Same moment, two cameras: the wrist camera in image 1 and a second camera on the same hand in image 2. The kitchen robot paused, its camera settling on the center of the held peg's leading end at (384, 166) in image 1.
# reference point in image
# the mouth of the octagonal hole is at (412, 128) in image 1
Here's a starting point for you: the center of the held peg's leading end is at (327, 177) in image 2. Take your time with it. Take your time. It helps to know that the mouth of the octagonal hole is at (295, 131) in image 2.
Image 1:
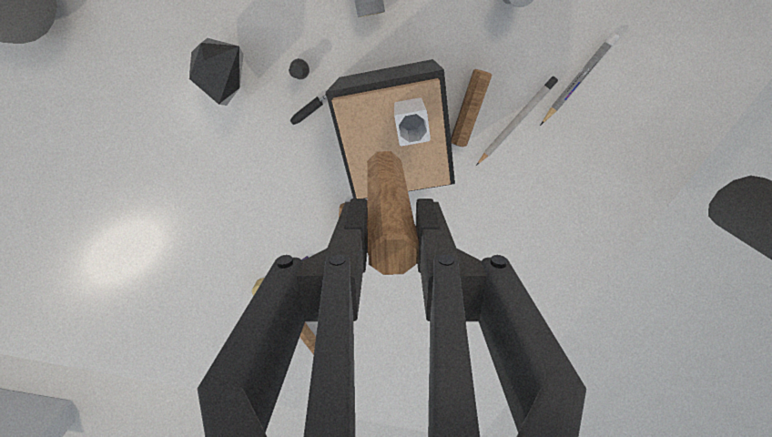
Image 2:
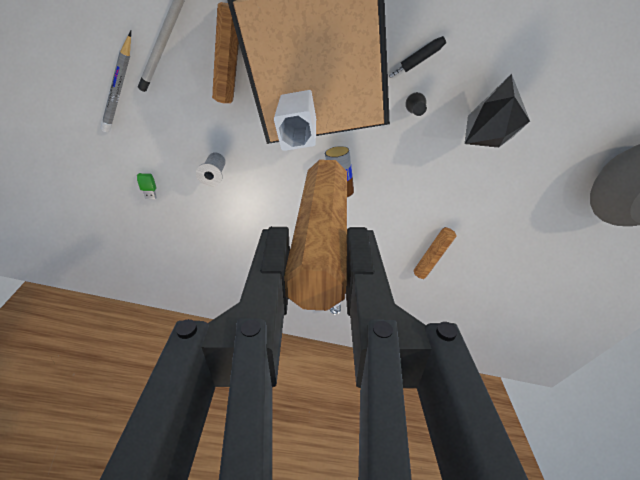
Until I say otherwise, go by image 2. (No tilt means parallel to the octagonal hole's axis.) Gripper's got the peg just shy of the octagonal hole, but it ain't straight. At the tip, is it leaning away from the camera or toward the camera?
Away
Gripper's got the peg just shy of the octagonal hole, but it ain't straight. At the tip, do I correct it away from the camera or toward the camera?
Toward
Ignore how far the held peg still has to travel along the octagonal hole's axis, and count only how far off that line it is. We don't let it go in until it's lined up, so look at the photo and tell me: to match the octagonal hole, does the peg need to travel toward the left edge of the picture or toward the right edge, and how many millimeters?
Toward the left edge, 18.7 mm
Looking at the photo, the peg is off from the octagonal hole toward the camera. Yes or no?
Yes
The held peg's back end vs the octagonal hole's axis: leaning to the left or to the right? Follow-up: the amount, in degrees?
left, 4°
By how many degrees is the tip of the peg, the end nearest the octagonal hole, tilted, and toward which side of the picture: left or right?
4° to the right
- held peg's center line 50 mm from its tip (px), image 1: (389, 215)
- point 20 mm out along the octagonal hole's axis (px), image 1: (414, 136)
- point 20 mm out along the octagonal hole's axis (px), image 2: (293, 145)
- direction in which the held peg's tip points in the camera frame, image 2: [0.06, -0.58, 0.81]
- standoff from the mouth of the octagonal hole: 63.7 mm
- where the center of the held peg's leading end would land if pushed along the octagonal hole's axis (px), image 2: (325, 126)
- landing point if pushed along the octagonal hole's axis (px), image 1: (385, 133)
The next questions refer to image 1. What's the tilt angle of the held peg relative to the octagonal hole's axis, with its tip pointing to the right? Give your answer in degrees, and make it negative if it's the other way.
-3
